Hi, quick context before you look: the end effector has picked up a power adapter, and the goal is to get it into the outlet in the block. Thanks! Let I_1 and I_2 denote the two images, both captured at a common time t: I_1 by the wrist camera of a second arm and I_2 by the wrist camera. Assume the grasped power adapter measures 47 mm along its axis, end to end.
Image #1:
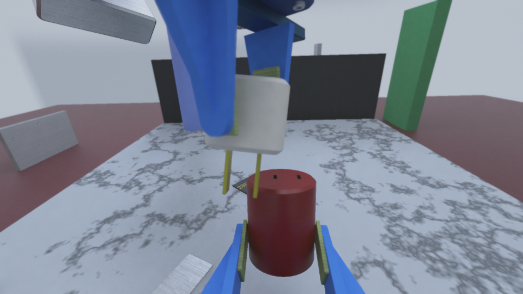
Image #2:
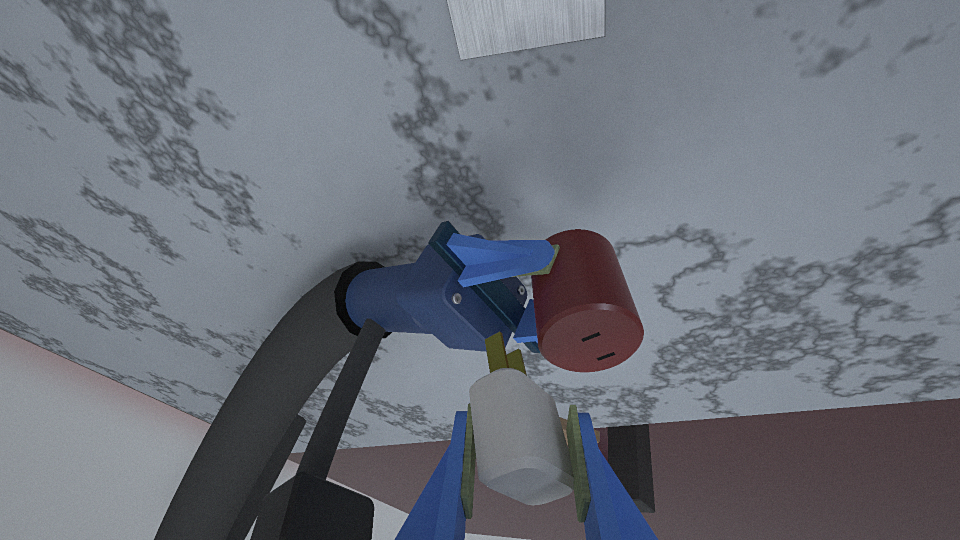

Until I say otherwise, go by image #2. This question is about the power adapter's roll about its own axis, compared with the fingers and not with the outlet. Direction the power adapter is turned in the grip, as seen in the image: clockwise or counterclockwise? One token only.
counterclockwise

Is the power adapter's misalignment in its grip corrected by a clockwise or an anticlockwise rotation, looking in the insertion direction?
Clockwise

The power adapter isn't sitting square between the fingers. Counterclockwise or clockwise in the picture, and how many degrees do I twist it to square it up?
Clockwise, 31°

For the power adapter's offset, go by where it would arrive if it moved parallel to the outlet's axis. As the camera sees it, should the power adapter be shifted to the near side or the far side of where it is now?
the far side

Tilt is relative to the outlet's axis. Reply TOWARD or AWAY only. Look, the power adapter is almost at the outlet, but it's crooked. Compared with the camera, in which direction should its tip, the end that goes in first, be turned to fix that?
AWAY

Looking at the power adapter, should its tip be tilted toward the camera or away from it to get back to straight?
away

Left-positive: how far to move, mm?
-33 mm

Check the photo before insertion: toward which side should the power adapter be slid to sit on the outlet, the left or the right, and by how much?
The right, 33 mm

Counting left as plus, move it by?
-33 mm

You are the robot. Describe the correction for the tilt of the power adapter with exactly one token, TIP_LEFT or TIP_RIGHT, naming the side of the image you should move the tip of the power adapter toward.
TIP_RIGHT
